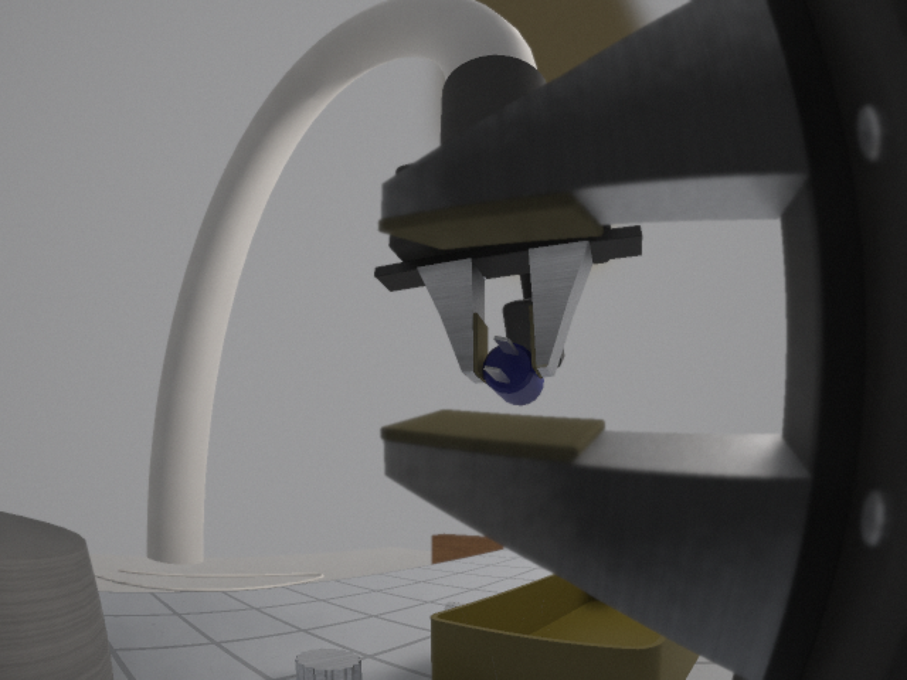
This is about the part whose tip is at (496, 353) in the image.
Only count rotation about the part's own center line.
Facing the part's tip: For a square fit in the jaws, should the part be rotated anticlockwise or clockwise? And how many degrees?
18° anticlockwise
